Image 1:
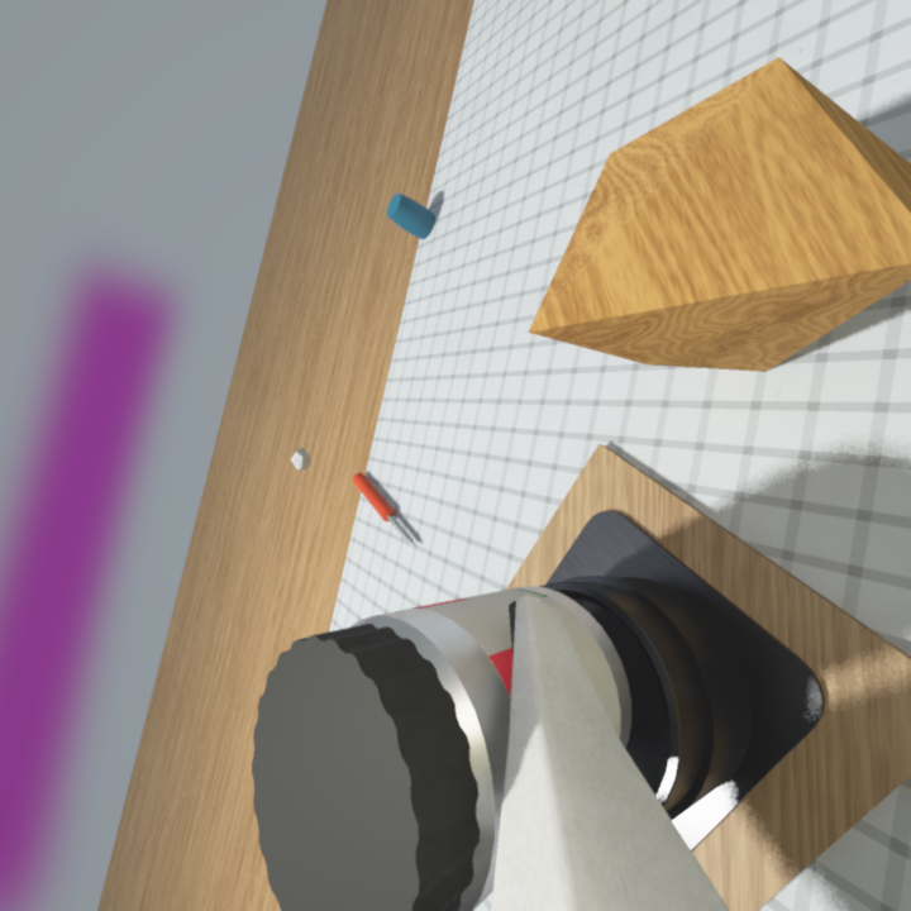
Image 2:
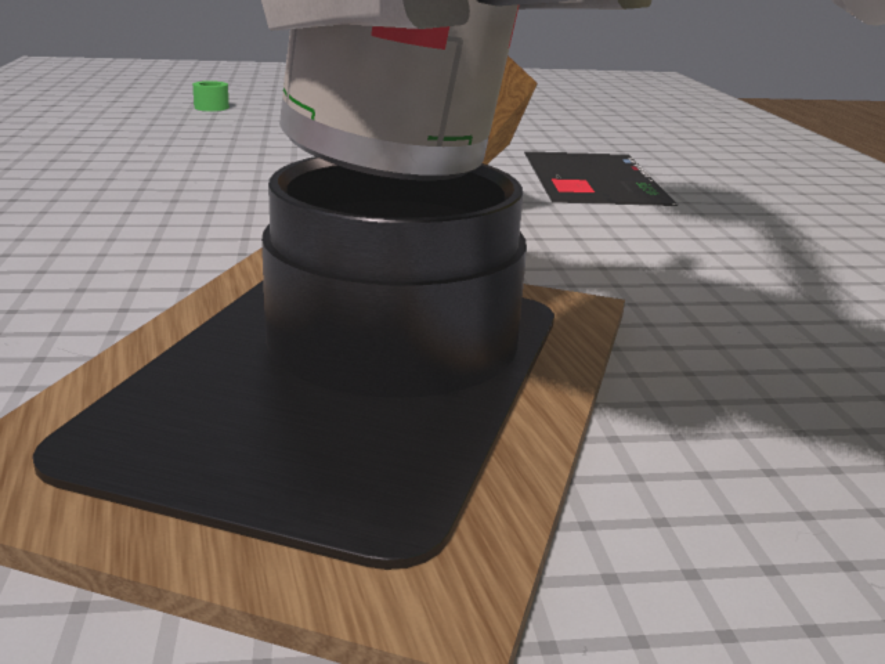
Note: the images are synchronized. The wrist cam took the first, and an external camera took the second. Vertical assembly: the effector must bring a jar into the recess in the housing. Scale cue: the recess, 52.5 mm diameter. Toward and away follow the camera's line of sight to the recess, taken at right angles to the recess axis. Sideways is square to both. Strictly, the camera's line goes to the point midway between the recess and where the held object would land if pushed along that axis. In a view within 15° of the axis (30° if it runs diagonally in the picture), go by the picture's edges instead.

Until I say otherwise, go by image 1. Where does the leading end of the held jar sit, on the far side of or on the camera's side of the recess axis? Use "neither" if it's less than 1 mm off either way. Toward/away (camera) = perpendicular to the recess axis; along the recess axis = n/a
neither
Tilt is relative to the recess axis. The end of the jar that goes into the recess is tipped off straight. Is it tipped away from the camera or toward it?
away
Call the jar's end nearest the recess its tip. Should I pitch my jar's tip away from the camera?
No.
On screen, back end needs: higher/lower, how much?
Higher, 8°
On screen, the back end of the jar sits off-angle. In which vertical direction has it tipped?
Down
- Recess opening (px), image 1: (568, 696)
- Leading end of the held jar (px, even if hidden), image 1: (544, 679)
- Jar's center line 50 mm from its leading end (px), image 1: (406, 748)
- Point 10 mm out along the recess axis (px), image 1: (545, 702)
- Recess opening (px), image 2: (396, 181)
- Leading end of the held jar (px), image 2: (381, 145)
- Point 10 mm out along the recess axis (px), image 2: (397, 139)
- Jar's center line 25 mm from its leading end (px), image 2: (399, 40)
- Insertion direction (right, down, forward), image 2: [-0.04, 0.91, 0.42]
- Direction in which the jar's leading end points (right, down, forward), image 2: [-0.19, 0.87, 0.45]
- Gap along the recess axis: 7.6 mm
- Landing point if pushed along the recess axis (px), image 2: (381, 176)
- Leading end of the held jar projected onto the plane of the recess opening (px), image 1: (560, 676)
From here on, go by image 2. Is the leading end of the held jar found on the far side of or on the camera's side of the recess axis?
Far side
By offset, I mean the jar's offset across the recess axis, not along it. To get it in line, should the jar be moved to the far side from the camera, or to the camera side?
To the camera side, 3.7 mm.
